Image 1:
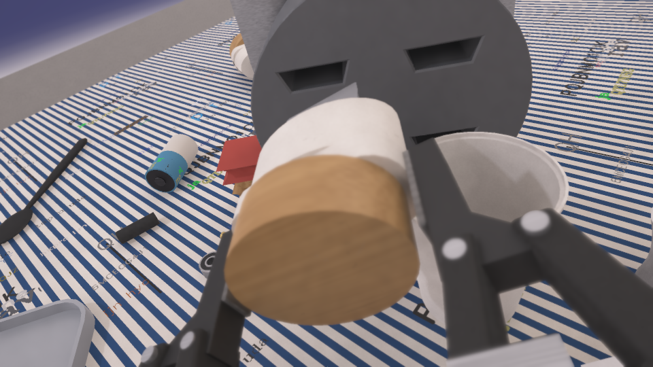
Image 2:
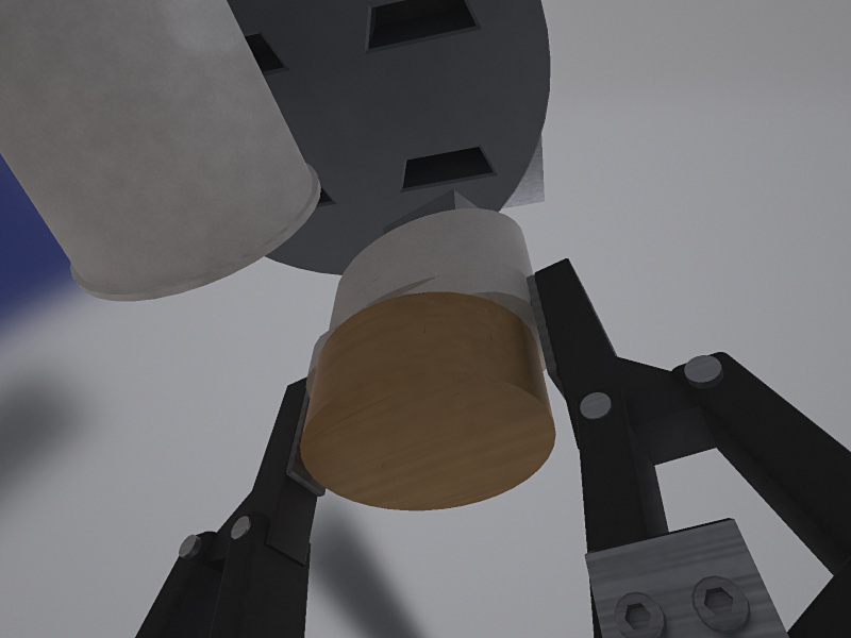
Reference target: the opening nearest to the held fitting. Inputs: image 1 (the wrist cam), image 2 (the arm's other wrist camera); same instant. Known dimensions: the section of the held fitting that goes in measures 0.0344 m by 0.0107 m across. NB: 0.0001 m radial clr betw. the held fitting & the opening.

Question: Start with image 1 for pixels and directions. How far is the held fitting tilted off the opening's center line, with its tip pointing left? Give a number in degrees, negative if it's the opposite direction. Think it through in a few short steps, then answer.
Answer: Tip at (327, 110)
50 mm back along its center line: (324, 185)
If it were straight, that would be at (324, 185)
The difference has a component of 0.0 px right
At about 3.04 px/mm, that's 0.0 / 3.04 = 0.0 mm
Its tail end leans asin(0.0 / 50) = 0° that way
Final answer: 0

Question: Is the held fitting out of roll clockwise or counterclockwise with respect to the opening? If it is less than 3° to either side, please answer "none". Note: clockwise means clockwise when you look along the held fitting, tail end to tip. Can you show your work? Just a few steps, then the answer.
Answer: Across its tip, its midline runs from (297, 126) to (359, 92)
Matched to the opening, that would run from (291, 116) to (363, 104)
So it's rolled about 21° counterclockwise
Final answer: counterclockwise

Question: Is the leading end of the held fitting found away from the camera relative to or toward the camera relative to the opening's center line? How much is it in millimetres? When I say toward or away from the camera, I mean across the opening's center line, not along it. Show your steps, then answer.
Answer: Image 1: tip at (327, 110), opening at (314, 78)
Image 2: tip at (426, 220), opening at (445, 168)
Let g be the gap along the axis, d the offset away from image 1's camera, and s the offset to the right in image 1
s ≈ 6.8 mm
In image 1 it looks 12.6 mm out along the axis: 0.42 g + 0.91 d - 0.04 s = 12.6
In image 2 it looks 15.5 mm out along the axis: 0.44 g - 0.89 d - 0.14 s = 15.5
Solving: g = 34.1 mm, d = -1.6 mm
Final answer: toward, 1.6 mm
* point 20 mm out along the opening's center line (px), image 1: (312, 97)
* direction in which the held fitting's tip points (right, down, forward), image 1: [0.02, -0.64, 0.77]
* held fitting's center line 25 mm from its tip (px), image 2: (426, 266)
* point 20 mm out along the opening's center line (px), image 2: (446, 195)
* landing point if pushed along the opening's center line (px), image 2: (426, 171)
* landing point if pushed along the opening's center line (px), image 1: (328, 76)

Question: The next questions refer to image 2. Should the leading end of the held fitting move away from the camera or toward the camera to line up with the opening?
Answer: toward

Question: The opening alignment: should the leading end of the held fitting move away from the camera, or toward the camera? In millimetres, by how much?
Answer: toward, 0.9 mm
